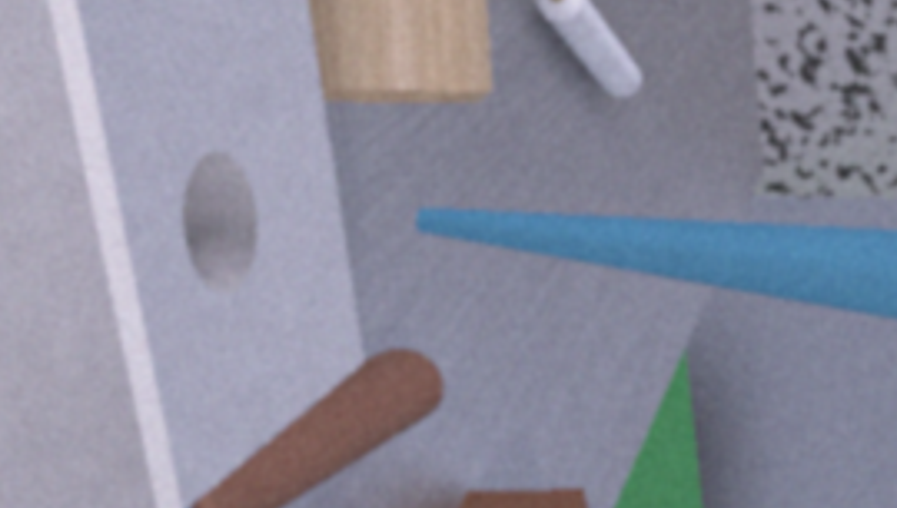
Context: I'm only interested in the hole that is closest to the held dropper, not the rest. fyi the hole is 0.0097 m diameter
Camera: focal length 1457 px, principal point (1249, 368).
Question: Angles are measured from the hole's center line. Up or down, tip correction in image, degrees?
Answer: Down 6°
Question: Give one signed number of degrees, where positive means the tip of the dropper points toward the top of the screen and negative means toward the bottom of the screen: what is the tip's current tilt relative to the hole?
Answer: 6
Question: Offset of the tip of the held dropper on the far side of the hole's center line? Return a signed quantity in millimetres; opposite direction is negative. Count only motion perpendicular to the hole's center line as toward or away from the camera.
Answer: -4.5
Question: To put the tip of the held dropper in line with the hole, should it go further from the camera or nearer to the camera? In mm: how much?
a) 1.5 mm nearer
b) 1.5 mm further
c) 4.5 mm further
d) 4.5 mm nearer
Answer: c
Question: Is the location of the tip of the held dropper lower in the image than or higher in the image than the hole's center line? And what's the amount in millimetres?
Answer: Higher, 0.4 mm
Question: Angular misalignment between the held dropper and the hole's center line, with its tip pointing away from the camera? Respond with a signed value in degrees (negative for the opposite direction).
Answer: 2
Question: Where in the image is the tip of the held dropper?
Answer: (421, 219)
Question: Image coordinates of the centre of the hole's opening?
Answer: (222, 222)
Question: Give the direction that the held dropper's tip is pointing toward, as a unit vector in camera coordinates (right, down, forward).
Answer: [-0.98, -0.11, -0.15]
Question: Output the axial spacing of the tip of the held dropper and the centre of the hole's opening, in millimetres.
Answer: 14.3 mm
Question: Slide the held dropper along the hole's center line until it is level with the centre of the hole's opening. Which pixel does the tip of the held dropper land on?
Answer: (185, 216)
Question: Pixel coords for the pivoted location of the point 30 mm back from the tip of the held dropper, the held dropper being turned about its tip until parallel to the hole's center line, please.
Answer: (881, 227)
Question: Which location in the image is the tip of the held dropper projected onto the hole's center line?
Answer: (446, 226)
